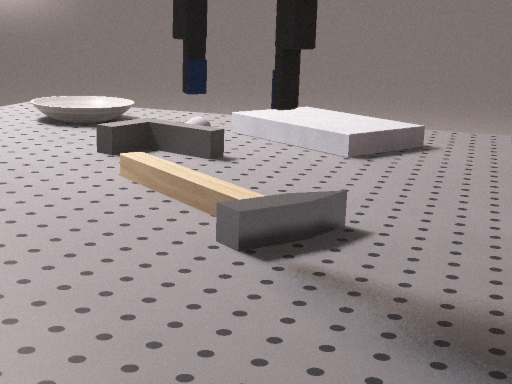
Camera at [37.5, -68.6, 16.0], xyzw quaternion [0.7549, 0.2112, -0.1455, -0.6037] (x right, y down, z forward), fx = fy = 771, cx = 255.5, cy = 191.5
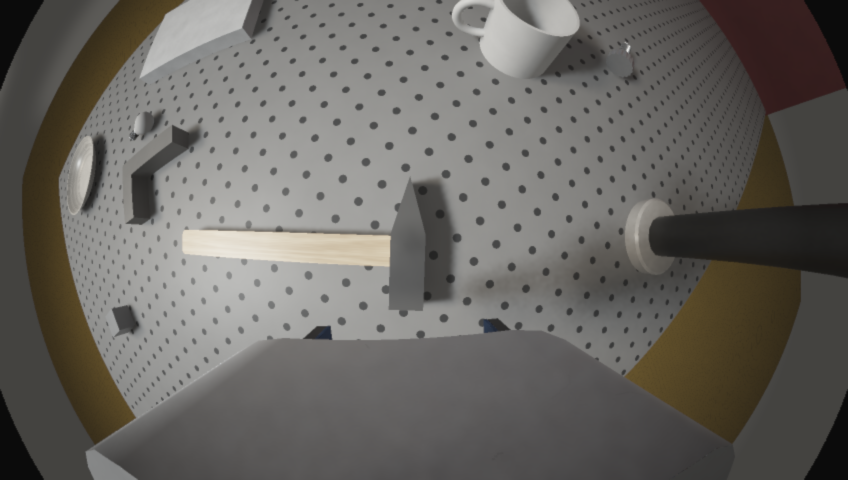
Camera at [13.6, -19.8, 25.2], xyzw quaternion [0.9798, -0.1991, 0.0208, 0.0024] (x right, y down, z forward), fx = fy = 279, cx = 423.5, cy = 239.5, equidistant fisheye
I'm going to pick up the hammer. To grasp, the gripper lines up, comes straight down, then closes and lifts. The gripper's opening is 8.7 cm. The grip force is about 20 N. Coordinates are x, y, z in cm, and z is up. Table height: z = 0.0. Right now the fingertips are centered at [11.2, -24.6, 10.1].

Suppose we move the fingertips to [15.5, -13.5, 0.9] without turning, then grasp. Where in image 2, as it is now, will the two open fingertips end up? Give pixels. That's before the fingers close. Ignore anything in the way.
[356, 169] and [453, 165]

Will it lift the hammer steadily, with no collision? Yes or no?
No

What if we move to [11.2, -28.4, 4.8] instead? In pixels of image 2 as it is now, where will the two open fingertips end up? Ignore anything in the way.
[372, 357] and [483, 350]

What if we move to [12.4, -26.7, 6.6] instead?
[373, 342] and [496, 334]

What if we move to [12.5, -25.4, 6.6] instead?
[366, 324] and [491, 317]

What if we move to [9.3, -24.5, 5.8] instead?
[325, 324] and [444, 321]
